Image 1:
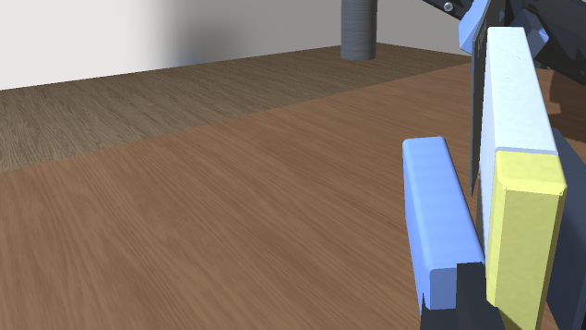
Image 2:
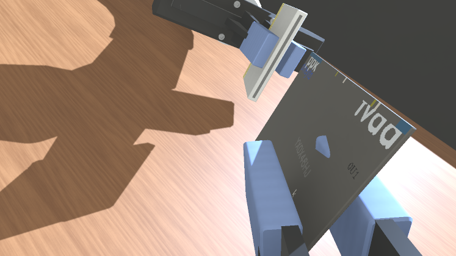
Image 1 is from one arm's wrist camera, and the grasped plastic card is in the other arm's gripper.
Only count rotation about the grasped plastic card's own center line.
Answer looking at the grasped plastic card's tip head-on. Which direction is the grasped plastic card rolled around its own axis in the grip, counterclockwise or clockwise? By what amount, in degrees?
32 degrees counterclockwise
